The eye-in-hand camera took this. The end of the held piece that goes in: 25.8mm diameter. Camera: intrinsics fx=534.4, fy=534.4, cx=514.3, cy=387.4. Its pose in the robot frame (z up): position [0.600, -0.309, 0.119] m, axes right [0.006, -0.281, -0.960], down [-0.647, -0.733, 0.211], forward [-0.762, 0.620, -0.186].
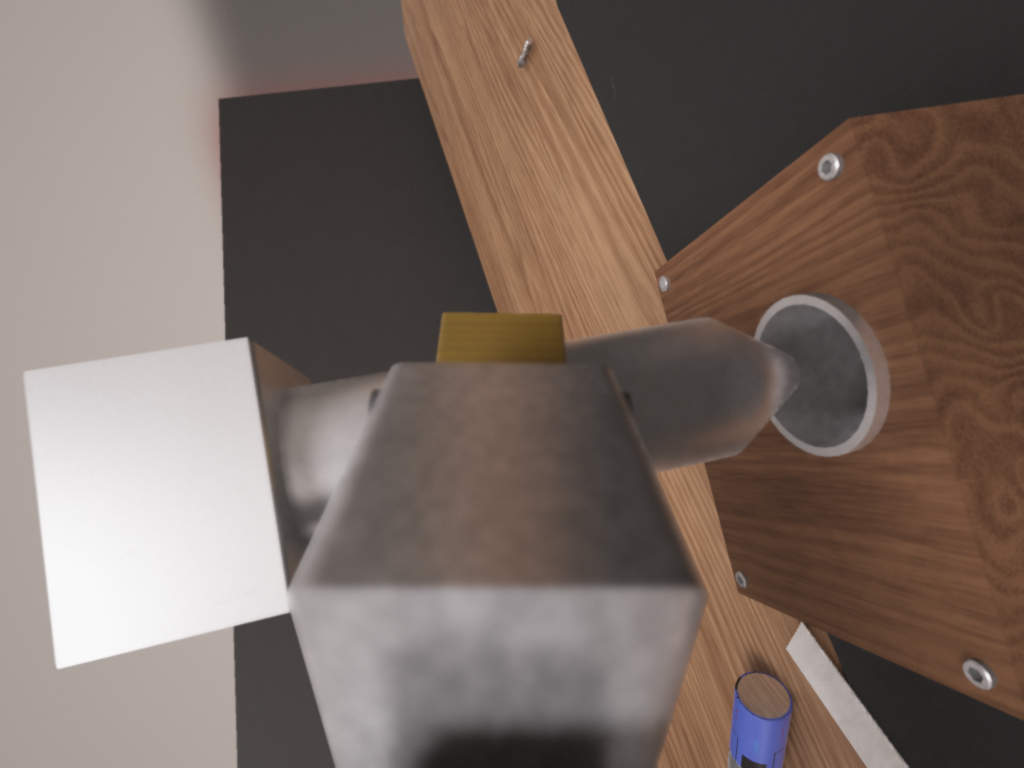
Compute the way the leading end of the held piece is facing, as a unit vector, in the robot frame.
[-0.01, -0.03, -1.00]
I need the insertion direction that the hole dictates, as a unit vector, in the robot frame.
[0.00, 0.00, -1.00]
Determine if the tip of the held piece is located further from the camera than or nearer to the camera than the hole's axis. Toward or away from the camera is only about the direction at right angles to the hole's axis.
Nearer
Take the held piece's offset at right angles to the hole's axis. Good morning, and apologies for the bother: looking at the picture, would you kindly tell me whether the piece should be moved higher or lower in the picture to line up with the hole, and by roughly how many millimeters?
Lower, by 1.6 mm
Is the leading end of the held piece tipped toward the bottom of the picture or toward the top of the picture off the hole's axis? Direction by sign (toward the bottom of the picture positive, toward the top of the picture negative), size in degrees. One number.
2
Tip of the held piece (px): [785, 372]
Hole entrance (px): [805, 376]
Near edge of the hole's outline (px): [863, 363]
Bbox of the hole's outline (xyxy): [757, 304, 867, 447]
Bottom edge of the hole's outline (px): [826, 447]
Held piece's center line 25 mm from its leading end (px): [664, 396]
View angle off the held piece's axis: 53°
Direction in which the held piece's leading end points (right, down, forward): [0.97, -0.18, 0.18]
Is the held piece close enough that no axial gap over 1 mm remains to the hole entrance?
No
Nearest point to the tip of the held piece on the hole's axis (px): [769, 385]
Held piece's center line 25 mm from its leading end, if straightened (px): [665, 401]
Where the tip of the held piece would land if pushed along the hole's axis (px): [823, 363]
